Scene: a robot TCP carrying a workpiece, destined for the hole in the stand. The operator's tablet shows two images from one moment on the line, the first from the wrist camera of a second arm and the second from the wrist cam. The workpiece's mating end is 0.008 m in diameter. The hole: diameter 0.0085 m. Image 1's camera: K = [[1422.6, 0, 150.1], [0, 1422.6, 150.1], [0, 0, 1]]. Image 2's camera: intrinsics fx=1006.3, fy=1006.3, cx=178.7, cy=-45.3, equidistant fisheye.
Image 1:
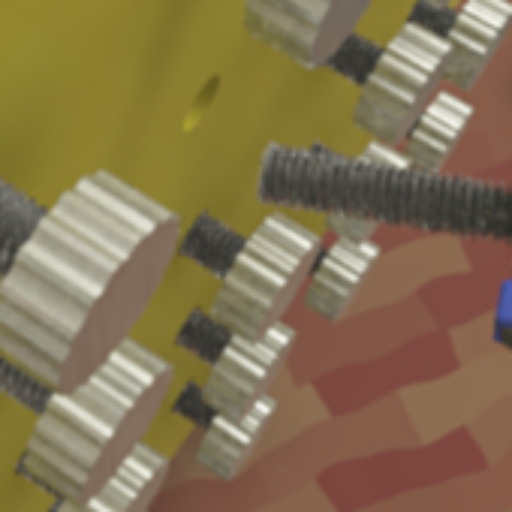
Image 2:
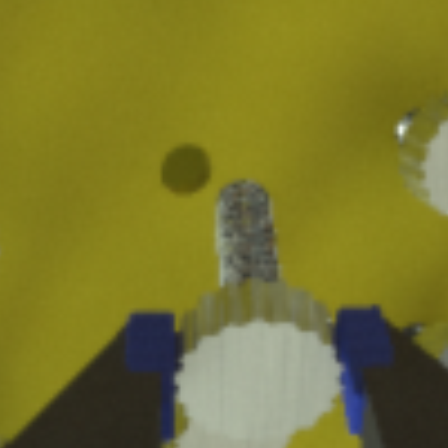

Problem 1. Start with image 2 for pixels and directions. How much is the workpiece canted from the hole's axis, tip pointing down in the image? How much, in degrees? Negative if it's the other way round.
-11

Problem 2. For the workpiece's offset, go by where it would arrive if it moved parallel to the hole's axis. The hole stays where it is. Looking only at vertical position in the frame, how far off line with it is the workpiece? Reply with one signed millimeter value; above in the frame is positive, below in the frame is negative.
-1.2 mm

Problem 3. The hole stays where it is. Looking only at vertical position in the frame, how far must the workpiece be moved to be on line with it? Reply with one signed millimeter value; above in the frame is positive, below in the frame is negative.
+1.2 mm

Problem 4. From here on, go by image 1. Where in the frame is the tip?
(264, 172)

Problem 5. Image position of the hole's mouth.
(202, 102)

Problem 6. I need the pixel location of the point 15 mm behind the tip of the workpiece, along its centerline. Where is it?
(383, 193)

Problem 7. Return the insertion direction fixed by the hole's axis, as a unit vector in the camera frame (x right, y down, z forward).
[-0.82, -0.51, 0.26]

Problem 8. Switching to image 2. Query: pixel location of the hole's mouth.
(186, 170)

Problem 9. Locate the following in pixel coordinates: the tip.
(243, 201)

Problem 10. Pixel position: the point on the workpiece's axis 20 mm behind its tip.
(250, 282)

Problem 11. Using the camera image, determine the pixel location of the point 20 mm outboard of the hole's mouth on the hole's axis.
(231, 215)

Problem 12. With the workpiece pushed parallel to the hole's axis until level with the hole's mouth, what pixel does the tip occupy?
(214, 174)

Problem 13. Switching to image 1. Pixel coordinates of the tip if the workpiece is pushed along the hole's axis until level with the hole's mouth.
(182, 122)

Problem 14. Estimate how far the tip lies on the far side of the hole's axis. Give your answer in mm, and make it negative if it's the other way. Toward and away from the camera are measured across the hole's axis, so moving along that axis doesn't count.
-3.3
